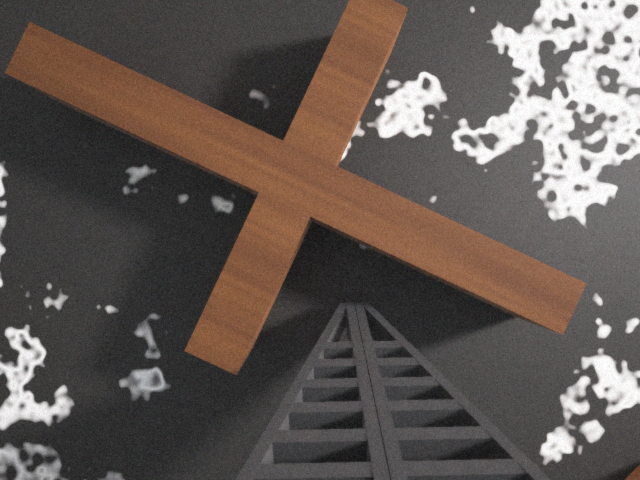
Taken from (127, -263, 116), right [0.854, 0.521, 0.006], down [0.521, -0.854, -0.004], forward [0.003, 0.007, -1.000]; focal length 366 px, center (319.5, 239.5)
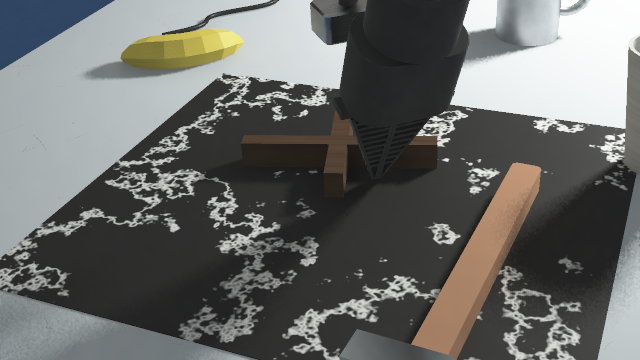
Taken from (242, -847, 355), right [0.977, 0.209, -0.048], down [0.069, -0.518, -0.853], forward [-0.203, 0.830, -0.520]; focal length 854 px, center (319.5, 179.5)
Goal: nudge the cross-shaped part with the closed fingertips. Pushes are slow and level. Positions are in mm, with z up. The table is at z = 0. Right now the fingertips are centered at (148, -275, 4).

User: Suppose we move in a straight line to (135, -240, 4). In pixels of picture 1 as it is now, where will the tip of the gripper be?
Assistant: (377, 191)

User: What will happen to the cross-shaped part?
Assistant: It slides, and turns counterclockwise by about 15° (seen from above).

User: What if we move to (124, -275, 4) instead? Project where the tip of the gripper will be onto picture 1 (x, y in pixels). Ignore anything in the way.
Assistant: (287, 270)

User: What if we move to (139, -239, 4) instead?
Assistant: (390, 195)

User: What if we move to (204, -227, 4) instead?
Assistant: (593, 272)

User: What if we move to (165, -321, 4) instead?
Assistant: (325, 470)
